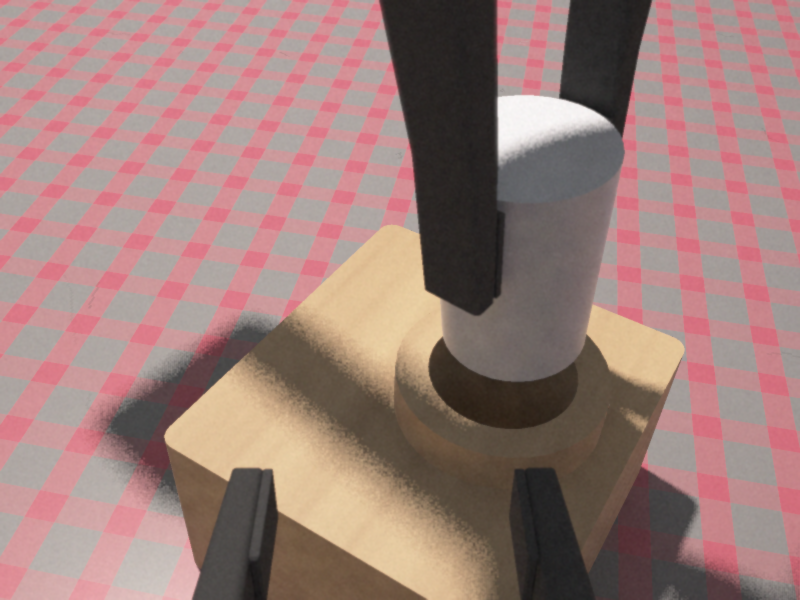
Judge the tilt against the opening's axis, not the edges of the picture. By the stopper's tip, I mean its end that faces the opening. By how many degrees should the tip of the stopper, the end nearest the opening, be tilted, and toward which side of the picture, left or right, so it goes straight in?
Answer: 4° to the left

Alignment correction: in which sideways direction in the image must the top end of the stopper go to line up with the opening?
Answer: Right

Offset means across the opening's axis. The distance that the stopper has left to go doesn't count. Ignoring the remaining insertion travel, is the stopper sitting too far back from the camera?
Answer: Yes.

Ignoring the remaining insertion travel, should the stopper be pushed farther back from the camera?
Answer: No.

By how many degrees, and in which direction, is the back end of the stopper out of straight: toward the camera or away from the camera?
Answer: 2°, toward the camera

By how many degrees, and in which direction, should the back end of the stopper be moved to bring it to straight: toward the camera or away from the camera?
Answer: 2°, away from the camera

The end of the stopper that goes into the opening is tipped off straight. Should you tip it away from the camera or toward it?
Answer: toward
